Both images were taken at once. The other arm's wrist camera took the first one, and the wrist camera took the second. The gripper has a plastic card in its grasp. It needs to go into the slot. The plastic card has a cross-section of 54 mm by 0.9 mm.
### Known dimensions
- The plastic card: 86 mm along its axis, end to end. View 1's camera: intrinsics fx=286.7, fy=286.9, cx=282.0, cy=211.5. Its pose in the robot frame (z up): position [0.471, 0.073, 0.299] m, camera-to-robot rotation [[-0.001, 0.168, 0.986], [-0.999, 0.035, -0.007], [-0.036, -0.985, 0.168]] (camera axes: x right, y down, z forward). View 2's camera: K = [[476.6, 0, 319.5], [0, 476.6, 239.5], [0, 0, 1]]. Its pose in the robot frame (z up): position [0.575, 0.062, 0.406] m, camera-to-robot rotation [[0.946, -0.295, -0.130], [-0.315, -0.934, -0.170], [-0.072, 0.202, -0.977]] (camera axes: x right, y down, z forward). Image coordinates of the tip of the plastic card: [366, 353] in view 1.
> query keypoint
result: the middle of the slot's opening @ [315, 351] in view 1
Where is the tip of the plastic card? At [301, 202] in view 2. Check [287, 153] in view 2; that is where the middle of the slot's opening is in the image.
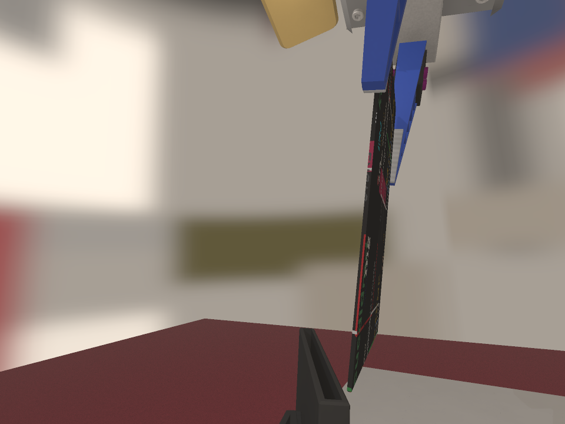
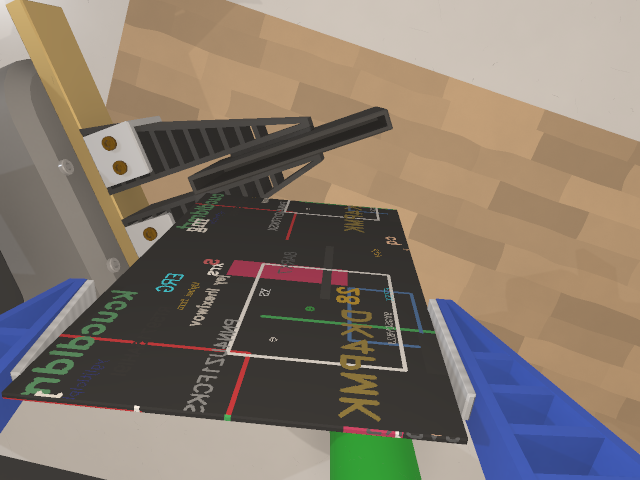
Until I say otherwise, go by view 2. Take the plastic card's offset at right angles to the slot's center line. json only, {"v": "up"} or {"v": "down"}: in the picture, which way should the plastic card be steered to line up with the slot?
{"v": "up"}
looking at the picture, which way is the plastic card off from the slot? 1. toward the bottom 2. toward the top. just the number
1
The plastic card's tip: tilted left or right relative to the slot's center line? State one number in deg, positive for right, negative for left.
+1
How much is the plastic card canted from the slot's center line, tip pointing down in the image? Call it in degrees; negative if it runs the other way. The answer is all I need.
-5
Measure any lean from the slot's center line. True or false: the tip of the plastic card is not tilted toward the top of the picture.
False
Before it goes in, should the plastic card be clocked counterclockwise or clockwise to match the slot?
counterclockwise
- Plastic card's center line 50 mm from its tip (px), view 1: [381, 177]
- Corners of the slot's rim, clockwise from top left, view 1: [302, 328], [311, 328], [342, 400], [324, 399]
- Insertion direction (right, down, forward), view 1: [-0.06, 0.98, -0.17]
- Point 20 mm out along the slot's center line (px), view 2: [278, 163]
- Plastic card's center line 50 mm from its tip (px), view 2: [276, 280]
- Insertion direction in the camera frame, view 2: [0.04, -0.29, 0.96]
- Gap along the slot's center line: 0.7 mm
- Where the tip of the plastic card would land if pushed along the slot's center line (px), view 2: [301, 202]
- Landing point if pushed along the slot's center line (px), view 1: [366, 355]
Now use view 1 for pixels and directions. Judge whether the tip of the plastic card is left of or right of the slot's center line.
Right
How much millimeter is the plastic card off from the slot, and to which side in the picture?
13.9 mm to the right
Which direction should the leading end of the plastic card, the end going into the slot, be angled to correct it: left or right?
right
